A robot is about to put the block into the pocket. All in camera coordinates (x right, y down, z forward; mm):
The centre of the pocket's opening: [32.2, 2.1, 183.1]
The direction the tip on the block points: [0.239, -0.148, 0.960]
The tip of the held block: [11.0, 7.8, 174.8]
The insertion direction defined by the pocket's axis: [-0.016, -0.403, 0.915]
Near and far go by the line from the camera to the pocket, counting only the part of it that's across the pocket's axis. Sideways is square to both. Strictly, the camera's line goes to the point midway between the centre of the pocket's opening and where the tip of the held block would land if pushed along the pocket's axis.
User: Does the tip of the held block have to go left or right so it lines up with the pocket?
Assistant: Right

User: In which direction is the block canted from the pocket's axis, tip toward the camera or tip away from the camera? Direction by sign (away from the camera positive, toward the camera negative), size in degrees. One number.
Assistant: 19

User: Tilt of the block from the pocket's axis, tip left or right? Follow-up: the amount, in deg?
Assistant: Right, 10°
